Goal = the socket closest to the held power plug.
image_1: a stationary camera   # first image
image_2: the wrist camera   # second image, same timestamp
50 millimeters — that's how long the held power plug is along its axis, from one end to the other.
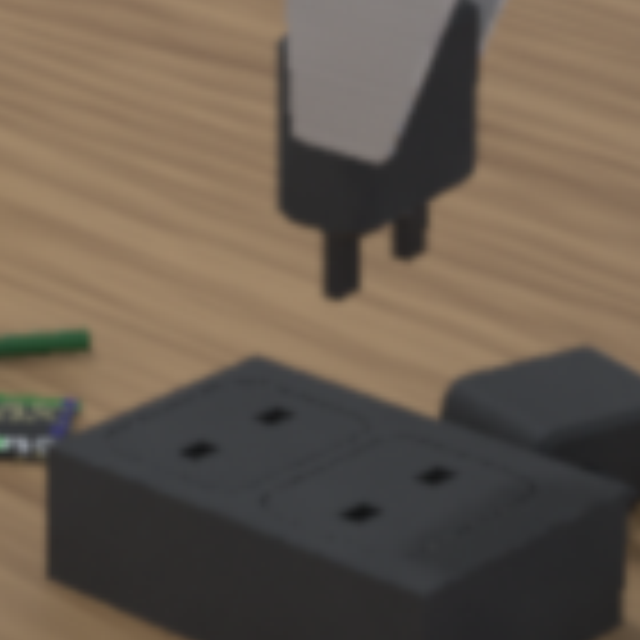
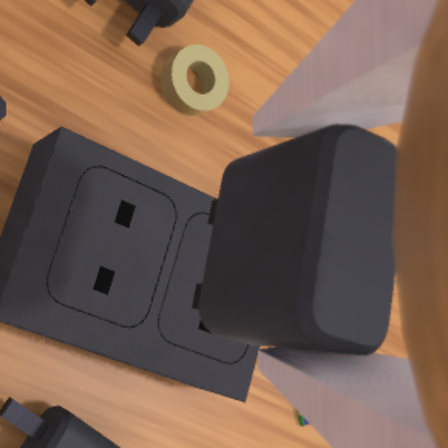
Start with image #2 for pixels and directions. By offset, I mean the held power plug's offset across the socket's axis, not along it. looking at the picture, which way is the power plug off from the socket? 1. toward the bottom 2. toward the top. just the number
1

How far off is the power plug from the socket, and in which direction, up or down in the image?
4.3 mm down

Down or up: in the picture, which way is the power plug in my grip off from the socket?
down

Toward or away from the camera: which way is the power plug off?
Away from the camera

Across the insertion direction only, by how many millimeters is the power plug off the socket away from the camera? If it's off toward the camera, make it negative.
+6.6 mm

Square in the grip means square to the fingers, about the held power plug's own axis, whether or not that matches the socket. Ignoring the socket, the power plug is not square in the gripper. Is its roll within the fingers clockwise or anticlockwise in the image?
Clockwise

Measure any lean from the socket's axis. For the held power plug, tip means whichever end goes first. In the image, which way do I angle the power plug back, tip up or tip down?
Tip up

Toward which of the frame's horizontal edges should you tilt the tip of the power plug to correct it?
Toward the top edge

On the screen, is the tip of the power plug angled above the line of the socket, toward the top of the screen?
No

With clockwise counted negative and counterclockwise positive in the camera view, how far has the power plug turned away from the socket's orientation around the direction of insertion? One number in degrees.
+4.7°

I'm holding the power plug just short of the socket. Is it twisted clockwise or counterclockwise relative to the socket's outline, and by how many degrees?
Counterclockwise, 4.7 degrees.
